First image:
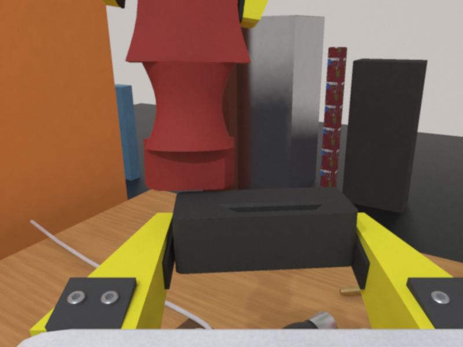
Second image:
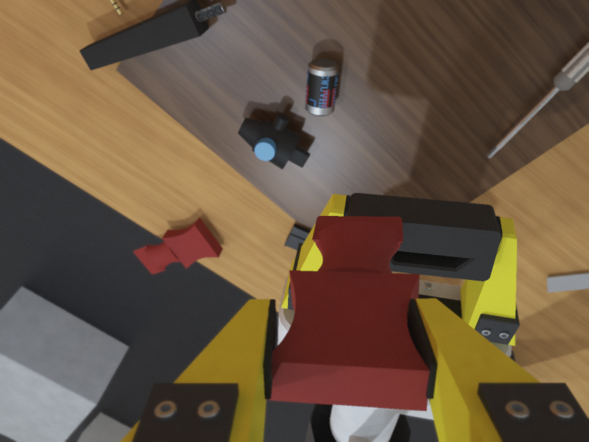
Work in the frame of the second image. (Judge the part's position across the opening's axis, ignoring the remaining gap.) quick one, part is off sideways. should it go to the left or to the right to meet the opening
to the right
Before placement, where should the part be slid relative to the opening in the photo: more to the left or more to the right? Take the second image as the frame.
It should be slid more to the right.
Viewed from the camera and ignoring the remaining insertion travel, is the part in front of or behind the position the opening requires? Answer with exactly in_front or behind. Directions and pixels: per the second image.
in_front
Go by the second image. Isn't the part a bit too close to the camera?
Yes
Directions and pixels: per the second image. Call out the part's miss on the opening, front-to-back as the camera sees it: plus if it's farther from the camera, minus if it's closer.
-19 mm
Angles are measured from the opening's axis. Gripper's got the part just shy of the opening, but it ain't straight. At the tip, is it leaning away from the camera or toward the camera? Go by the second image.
Away
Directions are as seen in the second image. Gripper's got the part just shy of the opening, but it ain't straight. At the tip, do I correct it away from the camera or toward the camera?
Toward
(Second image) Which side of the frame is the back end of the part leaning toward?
Right
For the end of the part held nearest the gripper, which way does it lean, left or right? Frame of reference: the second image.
right
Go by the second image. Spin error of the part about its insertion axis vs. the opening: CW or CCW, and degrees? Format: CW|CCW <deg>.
CCW 5
